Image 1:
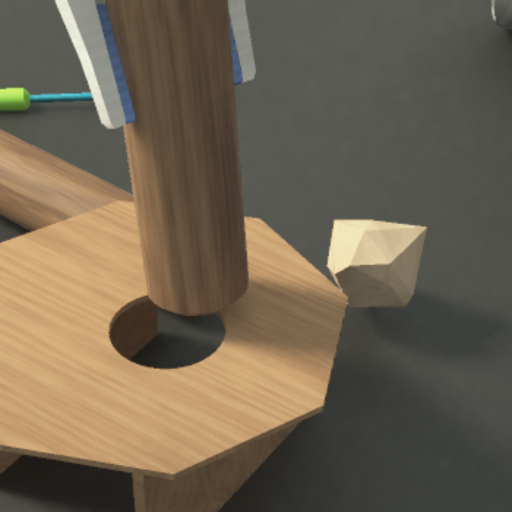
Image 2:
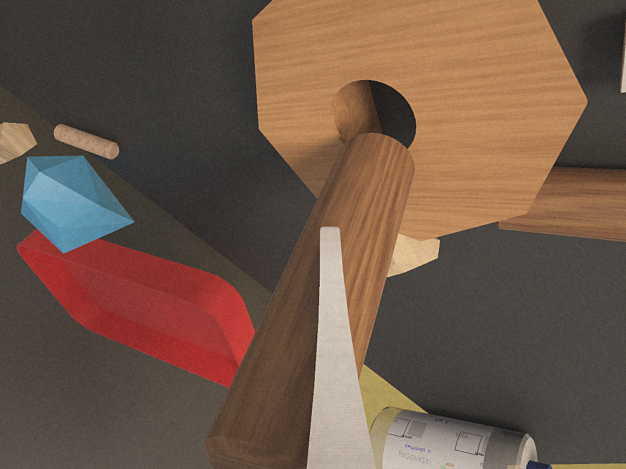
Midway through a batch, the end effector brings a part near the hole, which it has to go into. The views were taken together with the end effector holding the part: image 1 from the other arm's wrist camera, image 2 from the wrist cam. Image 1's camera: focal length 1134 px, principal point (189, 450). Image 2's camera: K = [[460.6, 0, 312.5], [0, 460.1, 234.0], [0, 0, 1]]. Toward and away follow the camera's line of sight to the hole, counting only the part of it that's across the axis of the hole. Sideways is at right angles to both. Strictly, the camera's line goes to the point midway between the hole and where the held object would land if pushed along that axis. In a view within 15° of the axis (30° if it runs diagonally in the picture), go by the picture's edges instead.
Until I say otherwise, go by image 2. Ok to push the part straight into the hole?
No. Swing the part's rear end 6.0 degrees left and 3.4 degrees to the far side, pivoting on its tip. Shift the part 8.0 mm left and 9.7 mm to the near side. Then slide it straight in.
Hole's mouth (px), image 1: (167, 329)
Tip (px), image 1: (198, 291)
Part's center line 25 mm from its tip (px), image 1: (188, 199)
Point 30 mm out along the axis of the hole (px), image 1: (163, 224)
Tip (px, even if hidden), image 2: (376, 162)
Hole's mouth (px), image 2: (371, 122)
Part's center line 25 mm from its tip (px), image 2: (358, 214)
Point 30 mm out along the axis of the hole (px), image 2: (333, 180)
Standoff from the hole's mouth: 3.4 mm
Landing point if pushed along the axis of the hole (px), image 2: (380, 156)
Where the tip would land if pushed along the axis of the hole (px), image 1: (198, 301)
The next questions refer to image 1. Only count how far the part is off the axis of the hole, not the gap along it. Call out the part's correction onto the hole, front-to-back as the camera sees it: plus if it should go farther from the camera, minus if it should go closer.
-9.9 mm
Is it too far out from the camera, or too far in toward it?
Too far out from the camera, 9.9 mm.
